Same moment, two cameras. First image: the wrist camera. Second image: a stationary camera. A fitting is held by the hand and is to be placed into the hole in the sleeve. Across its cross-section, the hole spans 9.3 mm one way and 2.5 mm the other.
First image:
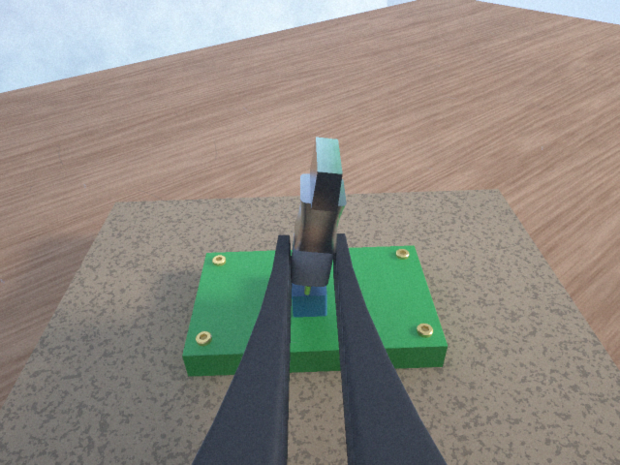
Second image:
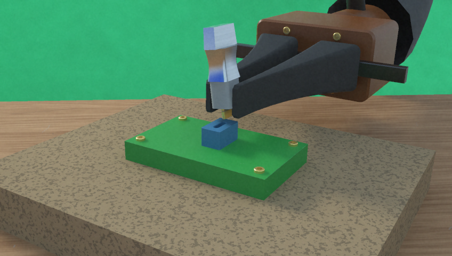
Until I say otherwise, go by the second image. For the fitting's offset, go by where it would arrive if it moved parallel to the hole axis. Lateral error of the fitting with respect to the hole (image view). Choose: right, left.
Right
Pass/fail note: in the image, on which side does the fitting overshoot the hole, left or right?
Right
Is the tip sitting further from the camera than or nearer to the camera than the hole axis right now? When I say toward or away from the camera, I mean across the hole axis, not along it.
further
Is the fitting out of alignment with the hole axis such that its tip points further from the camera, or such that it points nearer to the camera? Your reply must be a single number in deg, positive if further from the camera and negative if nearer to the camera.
-5
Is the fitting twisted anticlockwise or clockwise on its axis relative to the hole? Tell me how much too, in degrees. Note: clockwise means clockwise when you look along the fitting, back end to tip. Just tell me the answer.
1° clockwise
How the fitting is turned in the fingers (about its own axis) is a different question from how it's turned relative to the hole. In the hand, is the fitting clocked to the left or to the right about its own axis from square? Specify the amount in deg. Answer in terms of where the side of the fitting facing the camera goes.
0°
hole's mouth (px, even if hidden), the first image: (308, 276)
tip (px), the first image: (306, 285)
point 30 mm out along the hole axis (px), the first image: (305, 194)
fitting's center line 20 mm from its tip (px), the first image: (315, 232)
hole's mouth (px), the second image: (220, 124)
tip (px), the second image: (227, 117)
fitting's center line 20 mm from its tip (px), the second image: (223, 76)
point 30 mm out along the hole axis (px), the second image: (220, 63)
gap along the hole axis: 2 mm
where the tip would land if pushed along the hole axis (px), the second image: (227, 121)
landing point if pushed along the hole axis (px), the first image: (307, 290)
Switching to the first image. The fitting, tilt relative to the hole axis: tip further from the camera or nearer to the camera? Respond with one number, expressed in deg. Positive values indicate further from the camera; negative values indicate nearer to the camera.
1
